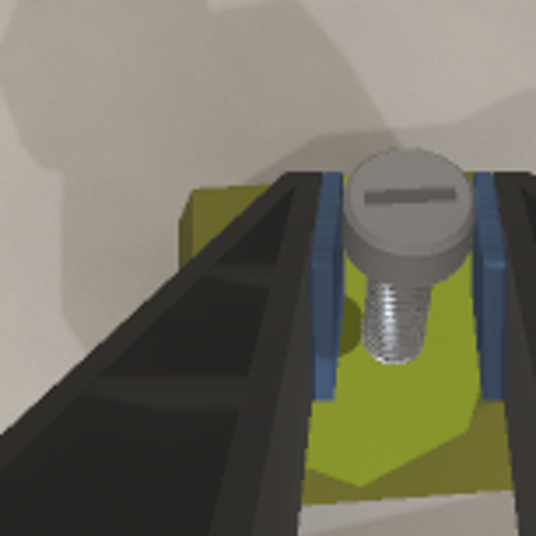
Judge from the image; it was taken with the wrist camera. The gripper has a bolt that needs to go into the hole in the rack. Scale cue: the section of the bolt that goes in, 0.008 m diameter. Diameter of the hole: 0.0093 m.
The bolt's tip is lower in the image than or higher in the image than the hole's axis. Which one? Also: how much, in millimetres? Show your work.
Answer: Tip at [392, 338], hole at [332, 324]
Gap along the axis ≈ 29.8 mm
Pushed straight in, it lands at [386, 353]
Its miss has a component of 28.6 px down in the image
Scale that way ≈ 7.1 px/mm
Offset = 28.6 / 7.1 = 4.0 mm
Answer: 4.0 mm lower
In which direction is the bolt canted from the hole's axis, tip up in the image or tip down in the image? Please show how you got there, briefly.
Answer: Tip at [392, 338]
20 mm back along its center line: [404, 241]
If it were straight, that would be at [398, 325]
The difference has a component of 86.2 px up in the image
At about 8.99 px/mm, that's 86.2 / 8.99 = 9.6 mm
Its back end leans asin(9.6 / 20) = 29° that way, so its tip points down in the image
Answer: Down
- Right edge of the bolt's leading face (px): [423, 339]
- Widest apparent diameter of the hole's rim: 66 px
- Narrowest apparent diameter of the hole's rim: 63 px
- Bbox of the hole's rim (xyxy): [300, 292, 364, 357]
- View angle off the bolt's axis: 33°
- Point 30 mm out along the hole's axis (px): [330, 305]
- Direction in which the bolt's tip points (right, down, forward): [-0.08, 0.74, 0.66]
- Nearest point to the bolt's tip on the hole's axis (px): [330, 305]
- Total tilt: 29°
